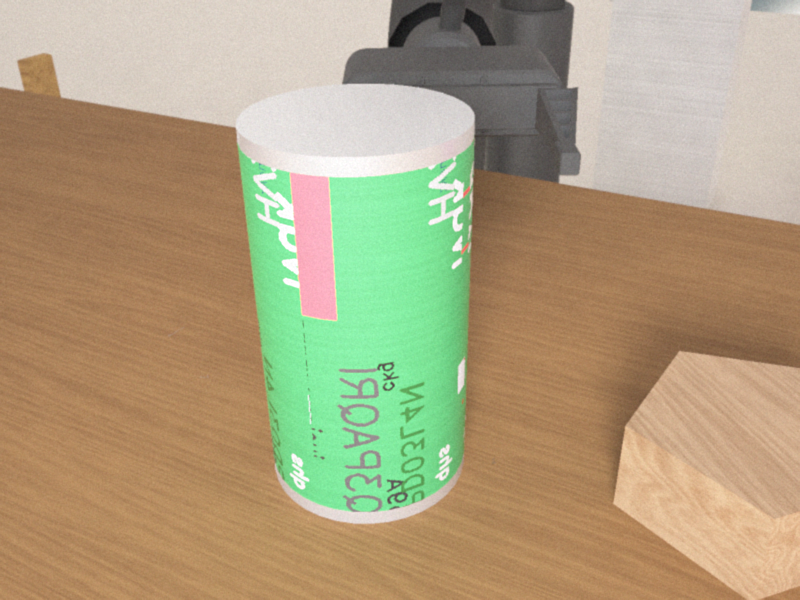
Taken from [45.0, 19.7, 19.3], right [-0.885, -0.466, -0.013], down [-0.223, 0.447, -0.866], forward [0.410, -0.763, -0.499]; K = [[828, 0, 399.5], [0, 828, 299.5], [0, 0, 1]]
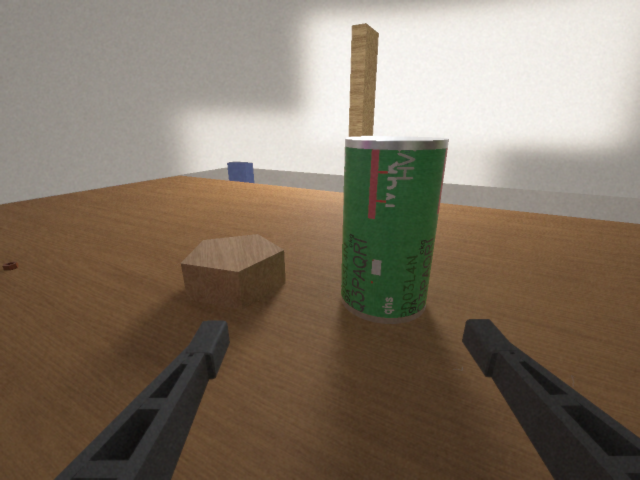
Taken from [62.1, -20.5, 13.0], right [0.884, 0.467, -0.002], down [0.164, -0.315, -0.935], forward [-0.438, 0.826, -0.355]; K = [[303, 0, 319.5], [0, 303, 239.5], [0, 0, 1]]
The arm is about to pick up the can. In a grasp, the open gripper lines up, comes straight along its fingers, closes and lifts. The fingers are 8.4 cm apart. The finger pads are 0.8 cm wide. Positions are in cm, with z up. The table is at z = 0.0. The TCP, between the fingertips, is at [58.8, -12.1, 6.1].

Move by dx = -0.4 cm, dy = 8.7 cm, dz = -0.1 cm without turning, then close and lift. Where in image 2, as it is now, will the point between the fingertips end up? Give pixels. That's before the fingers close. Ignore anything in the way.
[397, 250]

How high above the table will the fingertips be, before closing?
6.0 cm

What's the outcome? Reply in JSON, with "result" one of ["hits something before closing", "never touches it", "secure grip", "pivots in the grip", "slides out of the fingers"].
{"result": "never touches it"}
